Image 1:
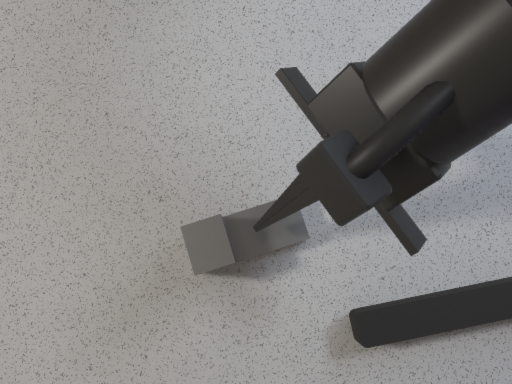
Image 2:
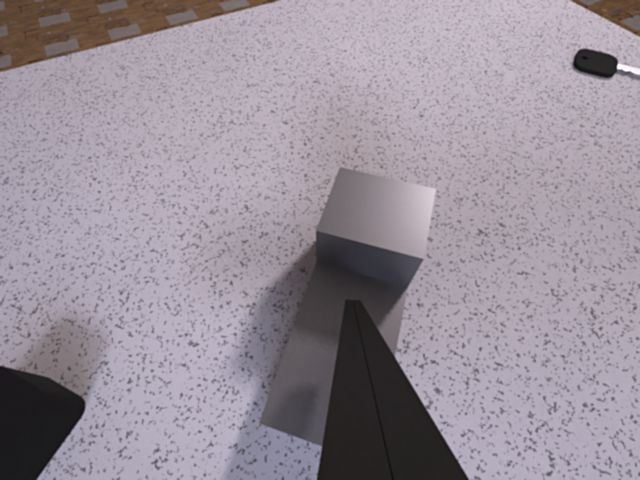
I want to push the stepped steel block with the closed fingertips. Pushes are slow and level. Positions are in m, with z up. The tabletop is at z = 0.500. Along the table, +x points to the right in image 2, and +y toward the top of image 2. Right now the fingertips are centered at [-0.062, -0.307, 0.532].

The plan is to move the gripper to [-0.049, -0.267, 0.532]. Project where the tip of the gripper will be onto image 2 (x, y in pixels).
[379, 209]

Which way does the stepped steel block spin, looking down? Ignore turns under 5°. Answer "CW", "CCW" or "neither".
neither

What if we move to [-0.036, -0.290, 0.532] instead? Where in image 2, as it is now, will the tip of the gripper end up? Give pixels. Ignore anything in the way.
[424, 263]

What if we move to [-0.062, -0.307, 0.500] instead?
[345, 340]

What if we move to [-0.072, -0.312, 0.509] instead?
[320, 347]
